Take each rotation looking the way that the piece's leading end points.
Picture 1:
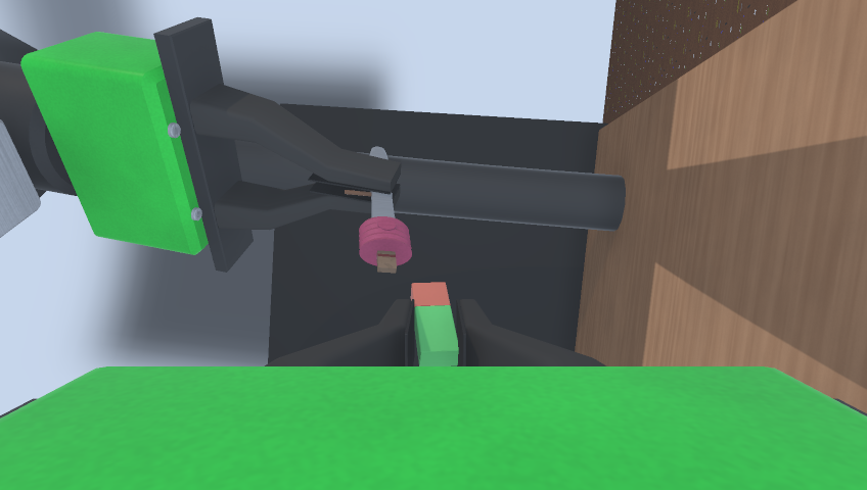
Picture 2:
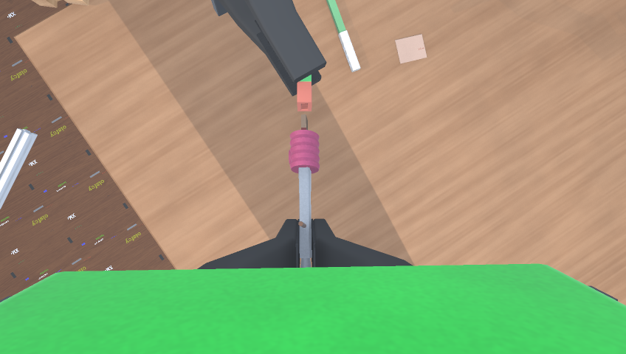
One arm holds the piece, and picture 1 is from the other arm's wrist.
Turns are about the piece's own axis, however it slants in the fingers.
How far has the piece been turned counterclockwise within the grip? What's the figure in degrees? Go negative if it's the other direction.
6
